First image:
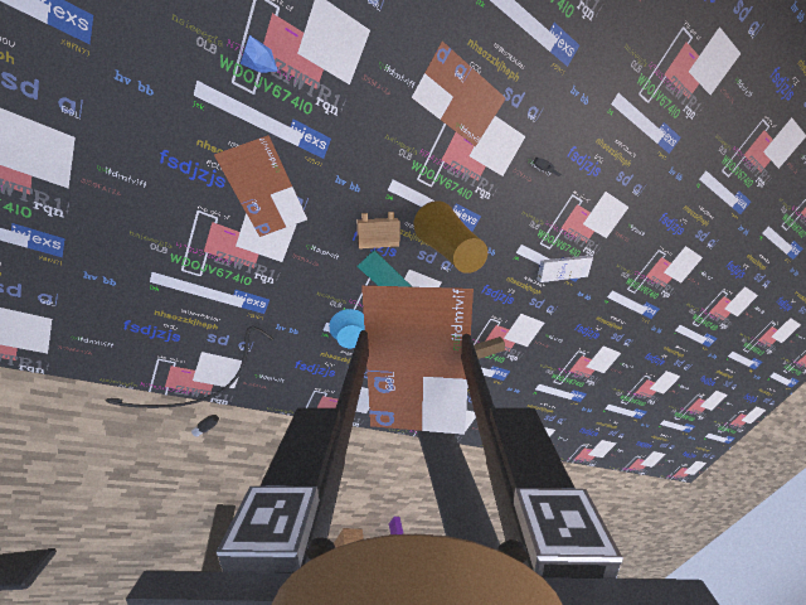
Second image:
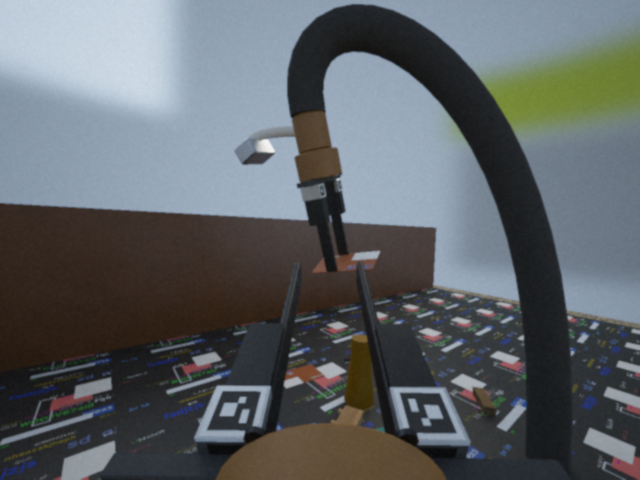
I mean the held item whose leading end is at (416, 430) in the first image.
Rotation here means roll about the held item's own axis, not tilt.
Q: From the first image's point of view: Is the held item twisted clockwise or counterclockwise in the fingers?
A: clockwise
